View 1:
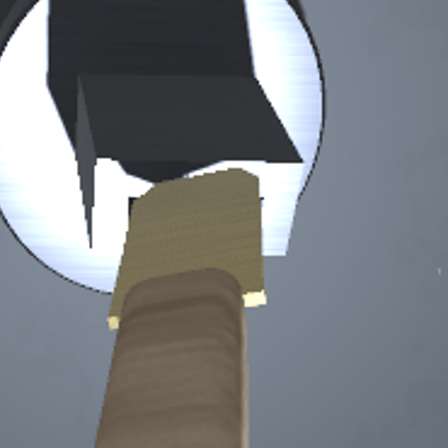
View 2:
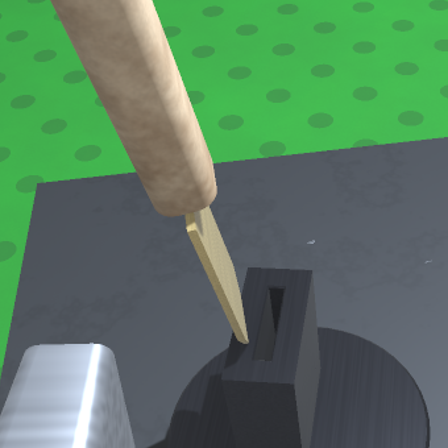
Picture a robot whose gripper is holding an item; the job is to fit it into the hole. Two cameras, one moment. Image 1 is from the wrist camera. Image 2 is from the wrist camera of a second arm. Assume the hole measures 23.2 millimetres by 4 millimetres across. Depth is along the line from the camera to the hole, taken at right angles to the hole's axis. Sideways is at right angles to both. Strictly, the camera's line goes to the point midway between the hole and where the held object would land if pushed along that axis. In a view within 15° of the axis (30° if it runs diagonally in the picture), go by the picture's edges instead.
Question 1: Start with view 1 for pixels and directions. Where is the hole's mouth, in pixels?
[195, 209]
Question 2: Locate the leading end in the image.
[197, 177]
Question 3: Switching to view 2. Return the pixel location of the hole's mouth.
[269, 321]
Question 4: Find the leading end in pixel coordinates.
[242, 318]
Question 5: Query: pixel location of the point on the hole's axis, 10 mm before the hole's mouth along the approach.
[265, 294]
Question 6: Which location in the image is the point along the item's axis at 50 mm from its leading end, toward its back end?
[187, 191]
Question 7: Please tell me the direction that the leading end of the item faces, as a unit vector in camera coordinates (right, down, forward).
[0.13, 0.55, 0.83]
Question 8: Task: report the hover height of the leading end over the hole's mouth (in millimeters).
1.4 mm
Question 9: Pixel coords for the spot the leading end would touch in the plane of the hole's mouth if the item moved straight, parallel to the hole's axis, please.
[243, 322]
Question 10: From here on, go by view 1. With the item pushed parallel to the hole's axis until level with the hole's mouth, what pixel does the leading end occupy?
[196, 173]
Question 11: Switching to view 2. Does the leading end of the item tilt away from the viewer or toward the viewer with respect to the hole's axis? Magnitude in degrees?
Away, 10°
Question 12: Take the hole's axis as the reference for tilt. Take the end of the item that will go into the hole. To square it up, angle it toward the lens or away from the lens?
Toward the lens
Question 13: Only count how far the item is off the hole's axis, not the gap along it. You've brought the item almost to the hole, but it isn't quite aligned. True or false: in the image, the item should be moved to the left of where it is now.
False
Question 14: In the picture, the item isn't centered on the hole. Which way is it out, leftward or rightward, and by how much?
Leftward, 6.3 mm
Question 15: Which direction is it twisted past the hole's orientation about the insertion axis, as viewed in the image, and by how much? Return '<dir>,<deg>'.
counterclockwise,16
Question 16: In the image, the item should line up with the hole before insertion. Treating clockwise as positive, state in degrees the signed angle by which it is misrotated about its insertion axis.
-16°
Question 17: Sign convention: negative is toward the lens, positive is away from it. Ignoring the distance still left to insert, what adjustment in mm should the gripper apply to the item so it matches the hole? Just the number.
-1.2
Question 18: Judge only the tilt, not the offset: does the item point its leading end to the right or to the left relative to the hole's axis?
Right
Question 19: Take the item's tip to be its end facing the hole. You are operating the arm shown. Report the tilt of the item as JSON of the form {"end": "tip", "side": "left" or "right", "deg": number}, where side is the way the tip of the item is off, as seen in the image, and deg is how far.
{"end": "tip", "side": "right", "deg": 7}
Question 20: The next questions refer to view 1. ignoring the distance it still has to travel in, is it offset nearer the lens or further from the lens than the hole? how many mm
nearer the lens, 6.0 mm
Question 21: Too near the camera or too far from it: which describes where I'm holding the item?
Too near the camera.
